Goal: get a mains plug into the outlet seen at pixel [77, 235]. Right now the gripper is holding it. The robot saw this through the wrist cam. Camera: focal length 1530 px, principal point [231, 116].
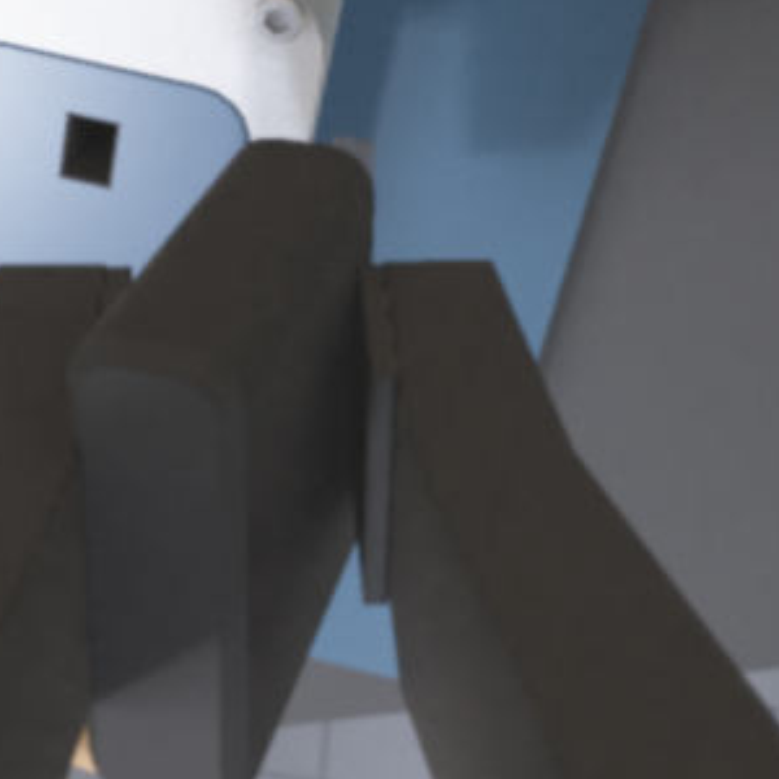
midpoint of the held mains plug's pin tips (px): [352, 259]
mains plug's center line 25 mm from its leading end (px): [279, 388]
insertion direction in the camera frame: [0.16, -0.42, 0.89]
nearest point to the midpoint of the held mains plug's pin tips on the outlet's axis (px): [58, 271]
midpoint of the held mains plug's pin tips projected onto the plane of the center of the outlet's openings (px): [359, 222]

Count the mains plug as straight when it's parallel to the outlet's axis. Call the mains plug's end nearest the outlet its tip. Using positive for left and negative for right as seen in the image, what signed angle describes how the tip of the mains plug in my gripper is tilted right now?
-10°

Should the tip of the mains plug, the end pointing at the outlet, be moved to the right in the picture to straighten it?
No

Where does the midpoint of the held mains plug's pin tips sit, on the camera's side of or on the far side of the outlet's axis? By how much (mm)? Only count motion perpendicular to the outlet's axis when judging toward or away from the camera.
13.8 mm to the camera's side

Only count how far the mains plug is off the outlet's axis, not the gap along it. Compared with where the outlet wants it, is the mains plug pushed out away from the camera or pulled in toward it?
Pulled in

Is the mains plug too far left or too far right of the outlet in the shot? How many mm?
Right, 29.1 mm

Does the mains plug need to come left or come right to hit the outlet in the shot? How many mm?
Left, 29.1 mm

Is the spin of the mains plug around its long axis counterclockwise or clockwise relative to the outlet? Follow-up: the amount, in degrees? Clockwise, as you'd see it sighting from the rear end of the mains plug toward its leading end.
10° counterclockwise
